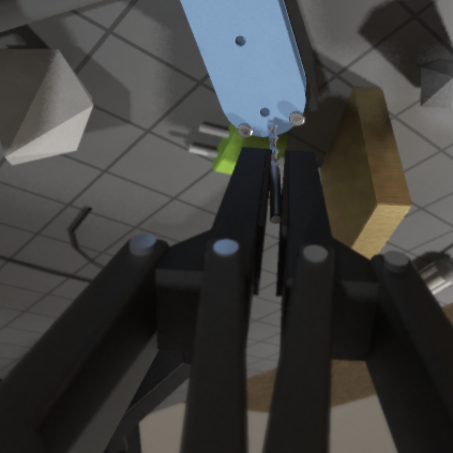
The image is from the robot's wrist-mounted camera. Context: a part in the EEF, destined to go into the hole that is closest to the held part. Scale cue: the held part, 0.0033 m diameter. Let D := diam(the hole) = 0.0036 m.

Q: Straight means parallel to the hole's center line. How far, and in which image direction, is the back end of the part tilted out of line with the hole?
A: 6° to the right
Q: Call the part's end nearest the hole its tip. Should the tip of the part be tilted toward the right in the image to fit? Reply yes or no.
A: yes
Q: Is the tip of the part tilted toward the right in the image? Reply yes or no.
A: no
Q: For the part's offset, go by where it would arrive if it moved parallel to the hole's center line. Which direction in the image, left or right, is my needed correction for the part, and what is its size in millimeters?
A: Left, 4 mm
